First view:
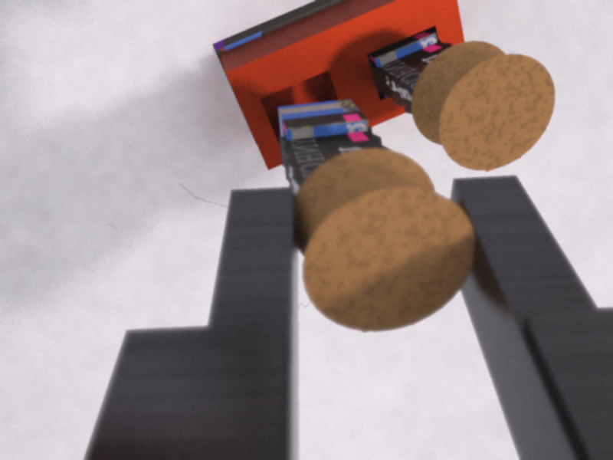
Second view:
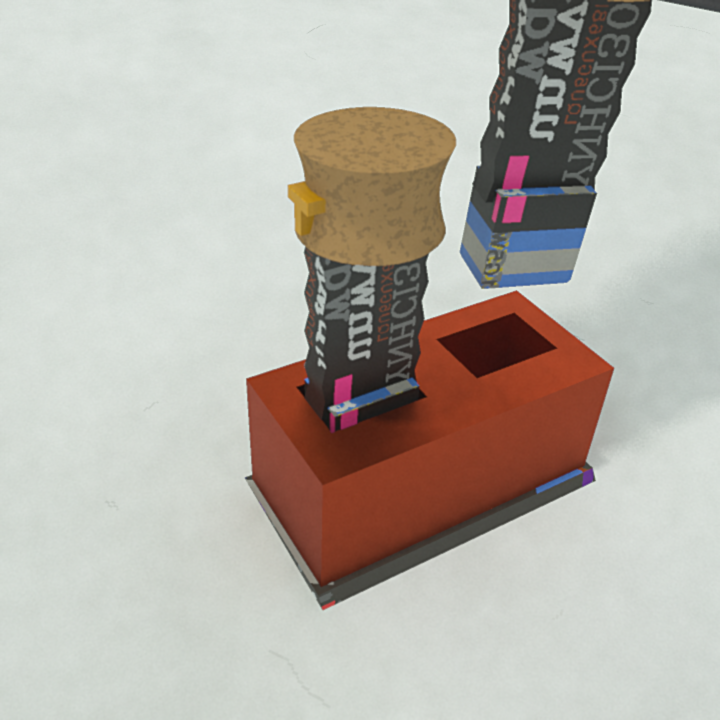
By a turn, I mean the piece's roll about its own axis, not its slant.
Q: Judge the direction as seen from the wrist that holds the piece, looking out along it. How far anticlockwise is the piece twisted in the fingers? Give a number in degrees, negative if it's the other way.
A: 1
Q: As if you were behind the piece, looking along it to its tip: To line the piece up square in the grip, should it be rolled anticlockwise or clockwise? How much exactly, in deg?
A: Clockwise, 1°
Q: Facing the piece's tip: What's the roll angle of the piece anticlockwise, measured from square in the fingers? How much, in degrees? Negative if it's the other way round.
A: -1
